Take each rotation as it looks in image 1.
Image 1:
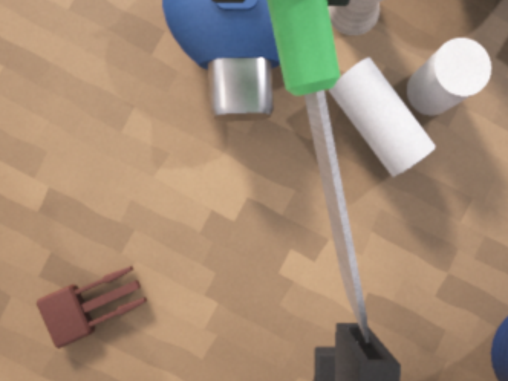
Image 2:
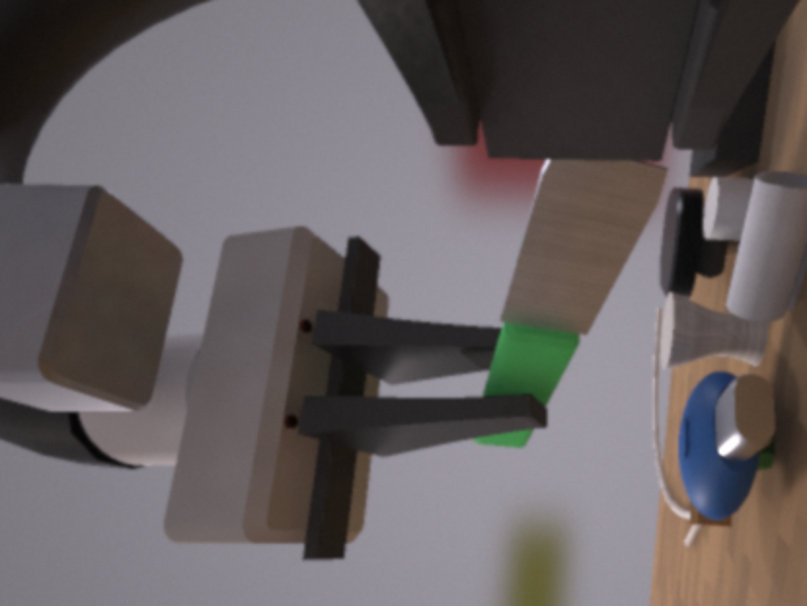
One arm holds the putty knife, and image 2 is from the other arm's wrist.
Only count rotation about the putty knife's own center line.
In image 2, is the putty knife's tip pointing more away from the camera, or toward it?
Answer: toward

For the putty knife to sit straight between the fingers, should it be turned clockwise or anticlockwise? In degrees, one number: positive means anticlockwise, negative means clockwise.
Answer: -2
